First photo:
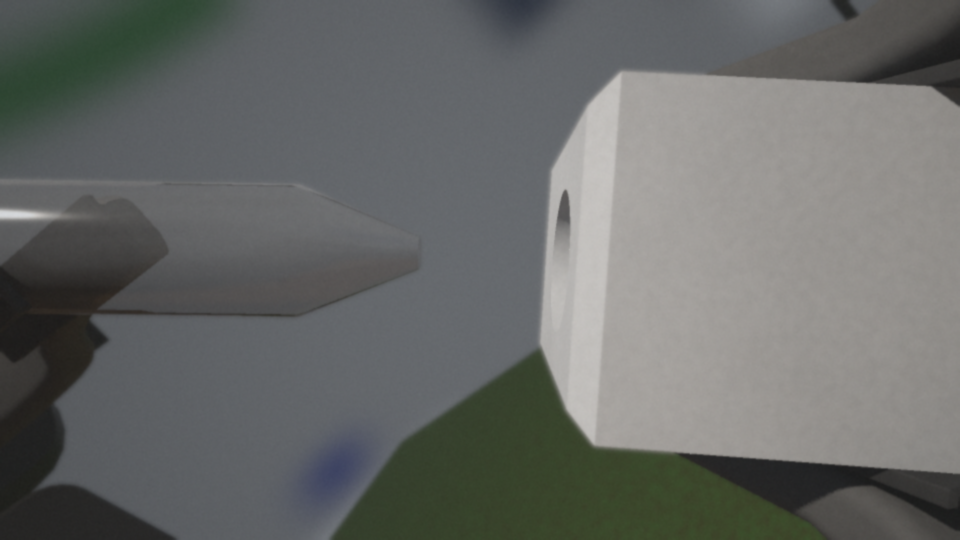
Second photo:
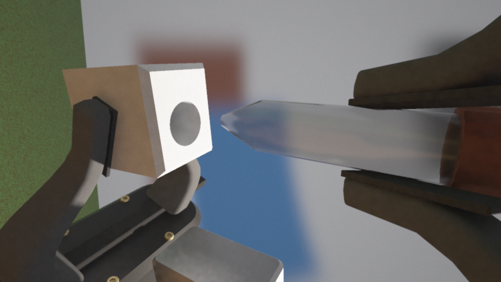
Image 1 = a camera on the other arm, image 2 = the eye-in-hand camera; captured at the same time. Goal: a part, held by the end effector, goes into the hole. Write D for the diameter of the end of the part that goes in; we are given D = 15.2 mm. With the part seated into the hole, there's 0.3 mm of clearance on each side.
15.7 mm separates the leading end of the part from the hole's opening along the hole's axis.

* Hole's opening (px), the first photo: x=559, y=261
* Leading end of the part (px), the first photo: x=420, y=252
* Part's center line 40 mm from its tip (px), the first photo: x=68, y=247
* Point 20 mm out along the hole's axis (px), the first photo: x=378, y=250
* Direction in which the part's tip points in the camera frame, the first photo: [1.00, 0.01, 0.01]
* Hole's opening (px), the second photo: x=186, y=123
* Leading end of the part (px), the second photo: x=223, y=120
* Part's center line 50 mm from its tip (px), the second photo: x=404, y=144
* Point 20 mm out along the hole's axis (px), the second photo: x=235, y=127
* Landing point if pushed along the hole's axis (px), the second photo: x=185, y=118
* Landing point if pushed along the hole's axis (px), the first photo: x=557, y=261
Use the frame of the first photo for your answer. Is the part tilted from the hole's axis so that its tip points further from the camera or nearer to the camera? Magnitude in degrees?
Further, 2.5°
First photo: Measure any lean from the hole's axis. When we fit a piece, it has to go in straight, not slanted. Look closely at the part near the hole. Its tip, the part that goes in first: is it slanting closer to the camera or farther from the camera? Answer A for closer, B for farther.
B
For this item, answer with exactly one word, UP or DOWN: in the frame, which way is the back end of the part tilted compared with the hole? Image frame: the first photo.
DOWN
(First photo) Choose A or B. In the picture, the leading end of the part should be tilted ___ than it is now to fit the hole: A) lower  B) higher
A
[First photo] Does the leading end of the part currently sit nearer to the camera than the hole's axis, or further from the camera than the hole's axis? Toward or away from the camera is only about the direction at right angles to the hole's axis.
Further
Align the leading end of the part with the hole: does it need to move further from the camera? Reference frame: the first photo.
No
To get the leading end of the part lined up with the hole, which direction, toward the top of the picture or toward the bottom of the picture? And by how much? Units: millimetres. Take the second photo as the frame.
Down, 1.9 mm
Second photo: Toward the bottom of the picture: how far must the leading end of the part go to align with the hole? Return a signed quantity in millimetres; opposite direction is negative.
1.9
